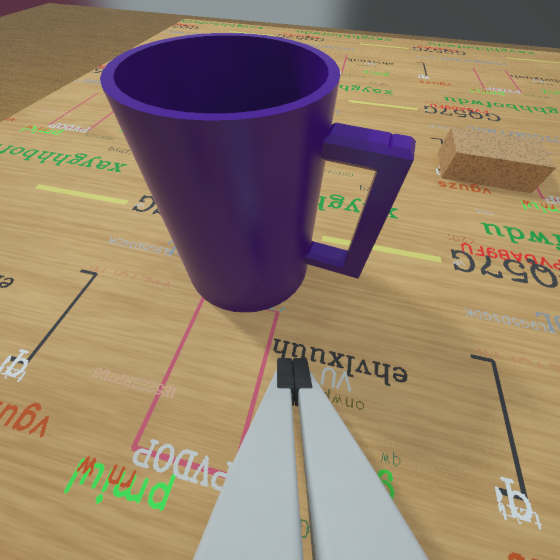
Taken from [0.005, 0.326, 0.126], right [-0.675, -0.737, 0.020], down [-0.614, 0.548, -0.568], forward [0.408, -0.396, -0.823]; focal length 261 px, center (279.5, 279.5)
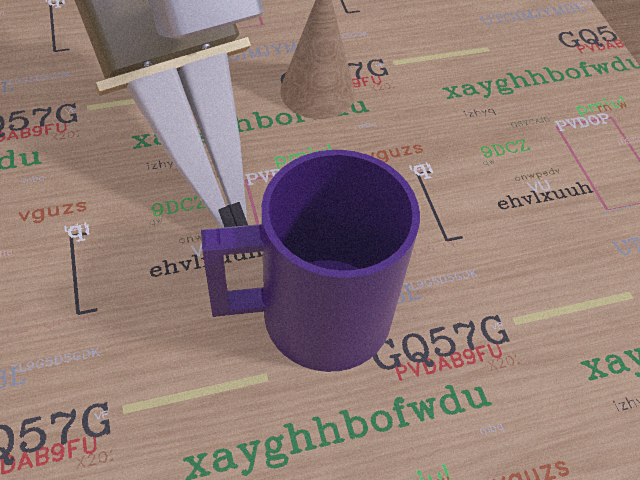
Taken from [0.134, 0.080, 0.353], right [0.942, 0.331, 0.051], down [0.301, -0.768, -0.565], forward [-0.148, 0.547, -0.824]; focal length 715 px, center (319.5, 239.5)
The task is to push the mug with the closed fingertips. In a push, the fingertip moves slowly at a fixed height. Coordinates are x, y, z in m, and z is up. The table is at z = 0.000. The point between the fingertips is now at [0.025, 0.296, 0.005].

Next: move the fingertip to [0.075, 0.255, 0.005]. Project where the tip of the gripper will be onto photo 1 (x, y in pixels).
[284, 257]

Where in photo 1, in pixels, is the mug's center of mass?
[254, 208]

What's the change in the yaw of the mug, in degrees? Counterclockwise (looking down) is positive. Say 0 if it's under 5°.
20
